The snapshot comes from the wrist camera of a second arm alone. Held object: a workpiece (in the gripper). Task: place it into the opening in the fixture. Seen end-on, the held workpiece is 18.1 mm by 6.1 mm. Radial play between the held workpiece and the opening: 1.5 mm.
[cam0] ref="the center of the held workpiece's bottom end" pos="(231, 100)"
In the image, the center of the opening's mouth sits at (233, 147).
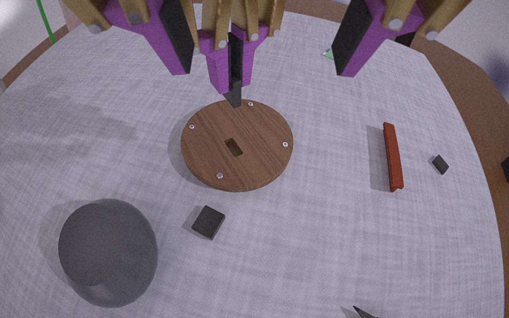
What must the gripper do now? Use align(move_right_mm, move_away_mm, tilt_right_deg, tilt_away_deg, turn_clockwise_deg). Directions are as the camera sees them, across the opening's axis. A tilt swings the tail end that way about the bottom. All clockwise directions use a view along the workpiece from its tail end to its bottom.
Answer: align(0.5, -0.3, 0, 0, 0)
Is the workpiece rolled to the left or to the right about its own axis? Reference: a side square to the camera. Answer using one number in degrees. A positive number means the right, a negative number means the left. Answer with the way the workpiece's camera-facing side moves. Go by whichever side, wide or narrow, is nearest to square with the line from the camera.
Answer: 26
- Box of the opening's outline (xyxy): [223, 137, 243, 157]
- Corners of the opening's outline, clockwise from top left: (223, 140), (232, 137), (243, 153), (234, 157)
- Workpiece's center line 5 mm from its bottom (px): (231, 94)
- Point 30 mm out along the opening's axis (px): (232, 123)
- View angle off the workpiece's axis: 49 degrees
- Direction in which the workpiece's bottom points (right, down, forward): [-0.05, 0.56, 0.83]
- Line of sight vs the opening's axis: 37 degrees
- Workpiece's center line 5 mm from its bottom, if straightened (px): (231, 94)
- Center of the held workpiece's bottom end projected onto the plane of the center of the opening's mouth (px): (232, 146)
